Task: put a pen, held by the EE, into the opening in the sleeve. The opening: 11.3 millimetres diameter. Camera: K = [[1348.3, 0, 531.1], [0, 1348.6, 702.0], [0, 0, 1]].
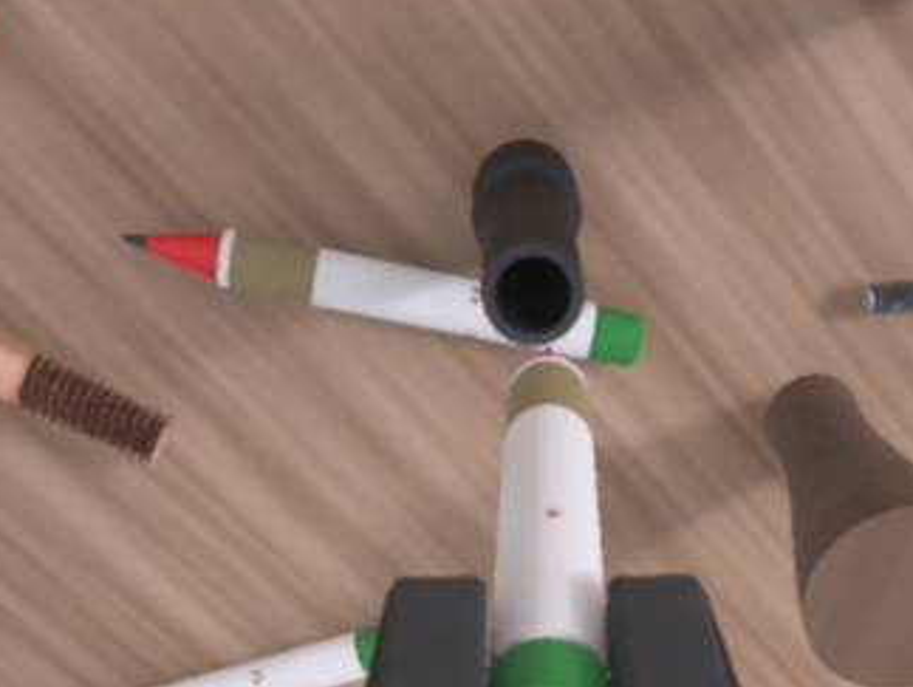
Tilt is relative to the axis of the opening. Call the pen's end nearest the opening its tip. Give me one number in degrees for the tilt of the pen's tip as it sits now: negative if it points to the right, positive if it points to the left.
-2°
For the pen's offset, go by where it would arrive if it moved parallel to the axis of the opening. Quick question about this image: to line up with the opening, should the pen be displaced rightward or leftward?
It should be displaced leftward.
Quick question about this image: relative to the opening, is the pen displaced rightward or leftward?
It's displaced rightward.
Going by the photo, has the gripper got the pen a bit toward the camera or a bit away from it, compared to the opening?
A bit away from the camera, 3.2 mm.
